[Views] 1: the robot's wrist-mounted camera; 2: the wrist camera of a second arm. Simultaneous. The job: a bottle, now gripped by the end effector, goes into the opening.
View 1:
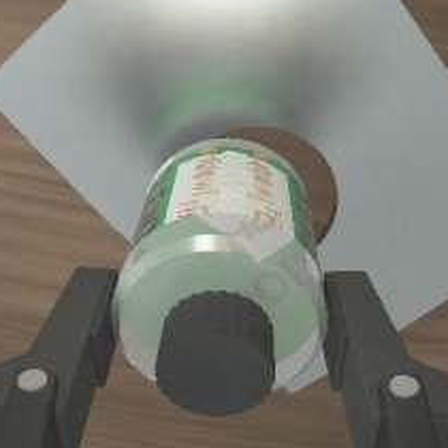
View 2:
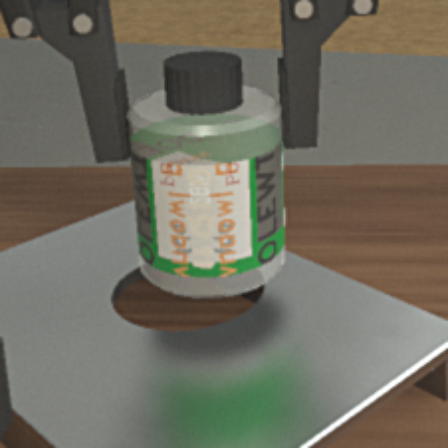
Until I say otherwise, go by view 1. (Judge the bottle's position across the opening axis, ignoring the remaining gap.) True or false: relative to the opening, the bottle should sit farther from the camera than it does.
True

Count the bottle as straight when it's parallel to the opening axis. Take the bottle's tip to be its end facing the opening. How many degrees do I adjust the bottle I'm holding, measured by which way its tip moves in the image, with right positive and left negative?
-2°

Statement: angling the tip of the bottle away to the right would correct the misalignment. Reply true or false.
false

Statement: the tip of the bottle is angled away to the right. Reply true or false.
true

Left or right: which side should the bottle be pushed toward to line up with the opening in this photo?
right
